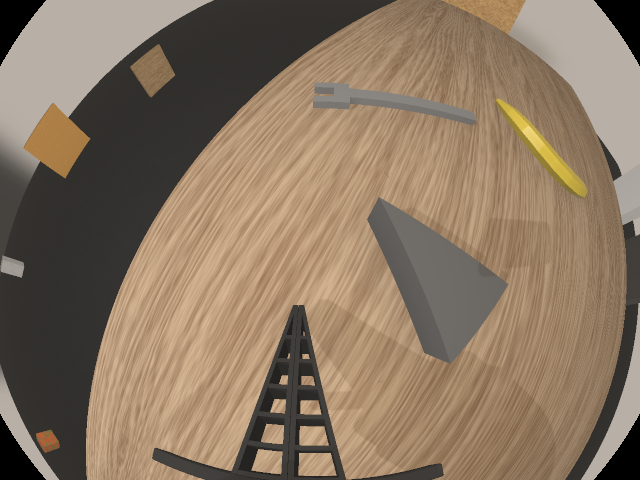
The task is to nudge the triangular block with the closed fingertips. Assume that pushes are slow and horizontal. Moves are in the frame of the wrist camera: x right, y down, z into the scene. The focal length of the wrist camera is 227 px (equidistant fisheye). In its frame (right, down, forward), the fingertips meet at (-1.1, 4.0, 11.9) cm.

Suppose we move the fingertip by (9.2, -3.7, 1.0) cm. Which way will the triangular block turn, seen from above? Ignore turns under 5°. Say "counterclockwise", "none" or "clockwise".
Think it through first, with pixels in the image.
The push goes from (299, 313) to (446, 245).
In the image, it goes mostly right.
The center of mass is at (439, 286). Projected to the push's height, it's at (433, 287).
The push's line passes above the center of mass.
Pushing right, above the center of mass, turns it clockwise.
Answer: clockwise

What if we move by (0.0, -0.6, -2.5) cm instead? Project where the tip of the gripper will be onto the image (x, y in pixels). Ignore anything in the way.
(295, 318)

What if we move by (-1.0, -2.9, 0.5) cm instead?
(281, 259)

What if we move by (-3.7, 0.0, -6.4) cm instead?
(171, 363)

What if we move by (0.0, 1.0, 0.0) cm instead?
(300, 330)

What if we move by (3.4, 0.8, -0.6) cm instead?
(362, 330)

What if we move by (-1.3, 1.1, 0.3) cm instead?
(278, 328)
